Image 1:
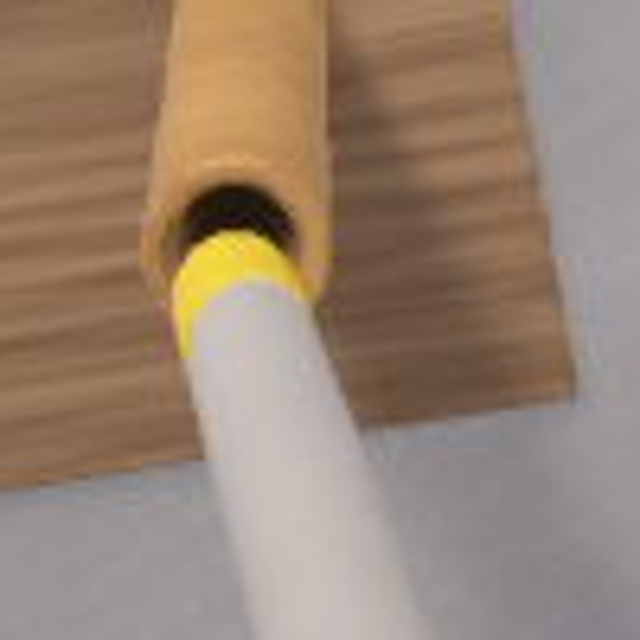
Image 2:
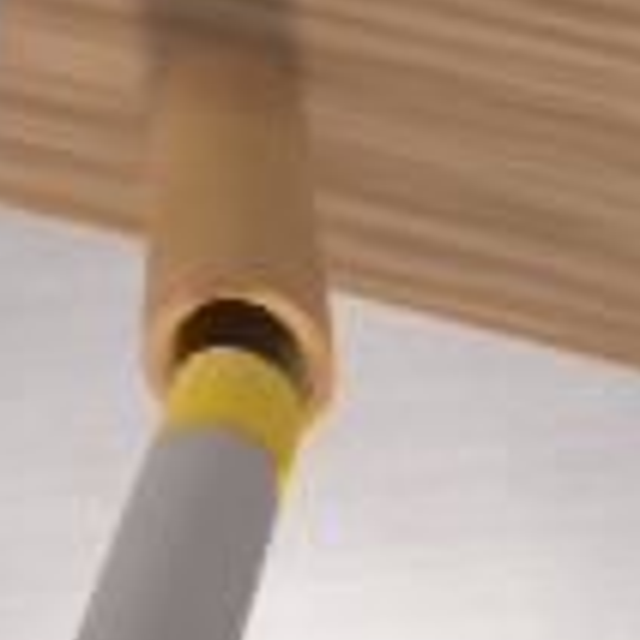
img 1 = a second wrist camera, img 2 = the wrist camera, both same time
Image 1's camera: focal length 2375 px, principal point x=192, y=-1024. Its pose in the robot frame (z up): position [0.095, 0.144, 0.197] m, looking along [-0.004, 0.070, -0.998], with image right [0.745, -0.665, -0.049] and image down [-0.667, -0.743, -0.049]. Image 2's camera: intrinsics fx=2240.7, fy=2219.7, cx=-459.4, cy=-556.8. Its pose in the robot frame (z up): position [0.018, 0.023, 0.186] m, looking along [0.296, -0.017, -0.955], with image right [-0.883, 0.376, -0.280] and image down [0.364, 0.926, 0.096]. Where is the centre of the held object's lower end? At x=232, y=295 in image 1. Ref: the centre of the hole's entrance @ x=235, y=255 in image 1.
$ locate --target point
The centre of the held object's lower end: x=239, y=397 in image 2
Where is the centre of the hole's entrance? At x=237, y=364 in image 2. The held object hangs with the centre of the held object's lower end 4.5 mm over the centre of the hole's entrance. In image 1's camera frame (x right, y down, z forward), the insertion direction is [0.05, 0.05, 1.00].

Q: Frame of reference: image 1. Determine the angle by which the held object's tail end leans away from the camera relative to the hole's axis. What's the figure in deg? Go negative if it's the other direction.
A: -8
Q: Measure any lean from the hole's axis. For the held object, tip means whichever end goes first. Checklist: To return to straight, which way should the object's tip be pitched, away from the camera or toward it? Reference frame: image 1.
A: The tip should be pitched 8° toward the camera.
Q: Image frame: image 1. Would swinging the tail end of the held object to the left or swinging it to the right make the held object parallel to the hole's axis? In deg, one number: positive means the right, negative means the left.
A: -8
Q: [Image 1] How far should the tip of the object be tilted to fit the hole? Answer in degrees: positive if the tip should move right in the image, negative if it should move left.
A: +8°
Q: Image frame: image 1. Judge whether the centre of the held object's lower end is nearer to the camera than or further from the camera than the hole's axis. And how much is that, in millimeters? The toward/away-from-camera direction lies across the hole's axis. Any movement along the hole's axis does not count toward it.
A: Further, 0.2 mm
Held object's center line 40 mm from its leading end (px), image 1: x=338, y=616
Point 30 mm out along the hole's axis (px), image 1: x=216, y=544
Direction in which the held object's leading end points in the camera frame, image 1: [-0.10, 0.18, 0.98]
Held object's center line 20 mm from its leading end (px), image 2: x=173, y=597
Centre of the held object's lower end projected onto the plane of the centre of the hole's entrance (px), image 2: x=238, y=362
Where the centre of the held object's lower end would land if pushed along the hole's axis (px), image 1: x=235, y=258
